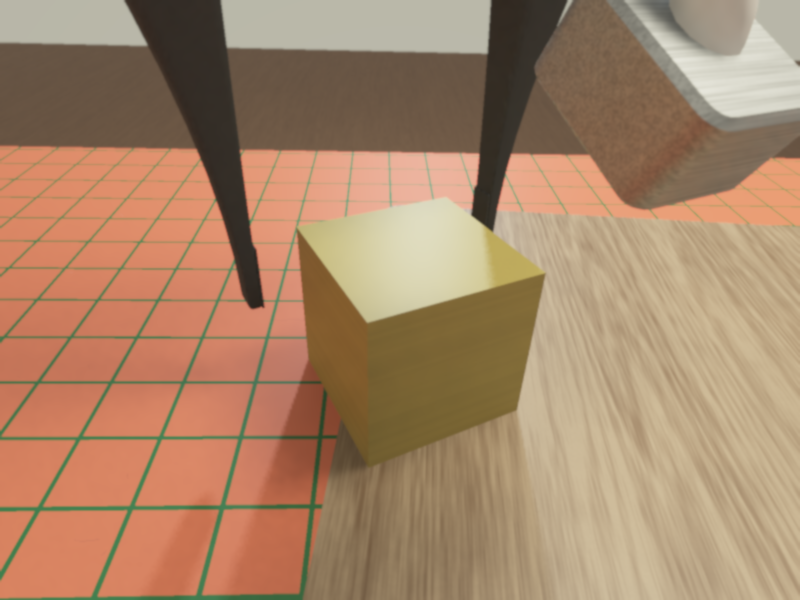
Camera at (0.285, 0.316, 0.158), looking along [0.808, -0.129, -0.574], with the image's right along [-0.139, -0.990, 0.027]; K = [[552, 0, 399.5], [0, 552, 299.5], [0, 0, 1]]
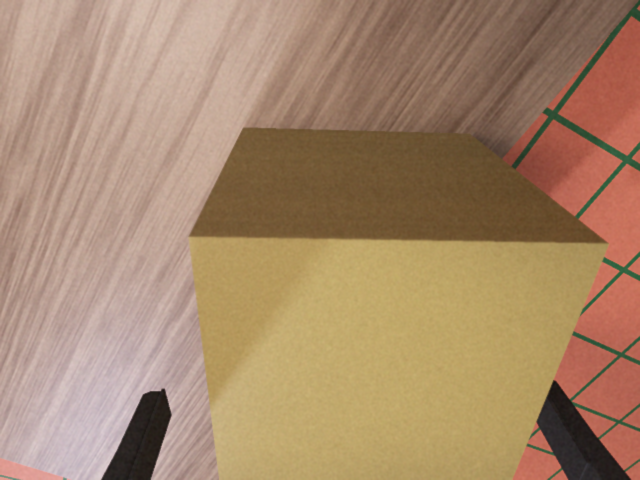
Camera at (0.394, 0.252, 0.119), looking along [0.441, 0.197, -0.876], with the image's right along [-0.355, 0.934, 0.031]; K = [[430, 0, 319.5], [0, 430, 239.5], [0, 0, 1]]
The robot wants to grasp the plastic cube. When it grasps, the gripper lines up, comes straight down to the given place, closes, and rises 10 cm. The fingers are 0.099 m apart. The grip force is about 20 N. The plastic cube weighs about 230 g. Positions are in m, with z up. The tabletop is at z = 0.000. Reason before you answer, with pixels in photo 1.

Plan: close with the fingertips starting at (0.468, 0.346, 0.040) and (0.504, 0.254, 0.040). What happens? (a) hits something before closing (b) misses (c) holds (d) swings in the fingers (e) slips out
Open fingertips: (249, 282) and (461, 228)
Their height above the table: 0.040 m
Way in: clear.
Between the pads: nothing. They close 0.003 m to the side of it.
Answer: b
